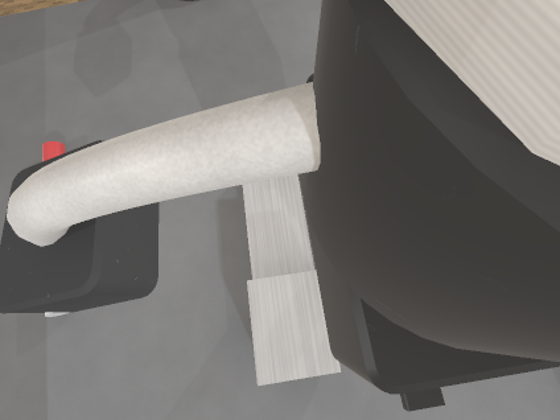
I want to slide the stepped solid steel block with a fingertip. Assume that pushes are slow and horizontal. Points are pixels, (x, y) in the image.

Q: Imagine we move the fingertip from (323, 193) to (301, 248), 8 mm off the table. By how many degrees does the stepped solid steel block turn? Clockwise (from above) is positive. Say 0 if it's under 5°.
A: -11
